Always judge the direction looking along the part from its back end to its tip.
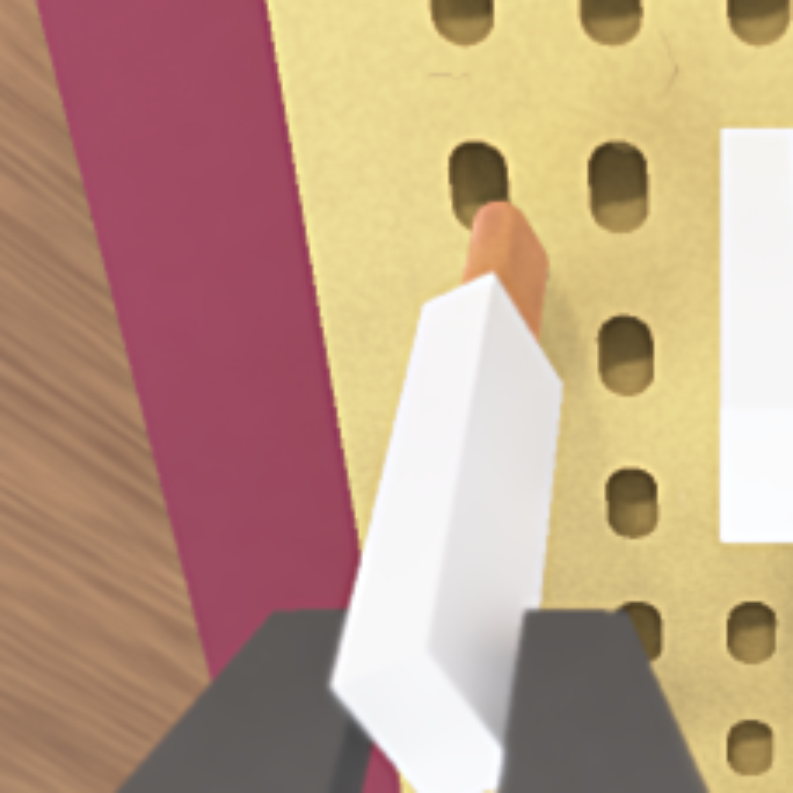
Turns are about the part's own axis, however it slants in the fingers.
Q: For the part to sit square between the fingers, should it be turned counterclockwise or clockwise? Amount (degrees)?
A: Clockwise, 25°
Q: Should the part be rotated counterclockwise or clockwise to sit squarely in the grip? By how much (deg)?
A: Clockwise, 25°
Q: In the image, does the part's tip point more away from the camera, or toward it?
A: Away
